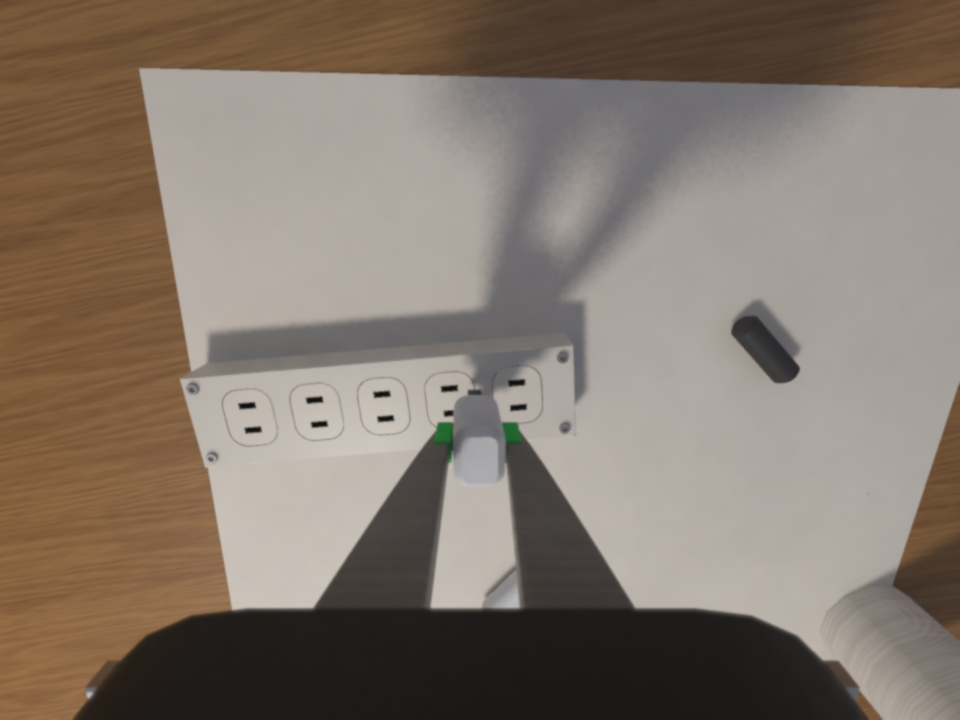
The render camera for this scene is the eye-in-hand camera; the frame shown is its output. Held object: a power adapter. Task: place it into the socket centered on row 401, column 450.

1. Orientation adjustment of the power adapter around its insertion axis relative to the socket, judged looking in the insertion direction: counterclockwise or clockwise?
counterclockwise
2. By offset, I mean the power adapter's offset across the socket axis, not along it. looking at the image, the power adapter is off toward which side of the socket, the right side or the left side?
the right side
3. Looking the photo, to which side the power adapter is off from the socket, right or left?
Right
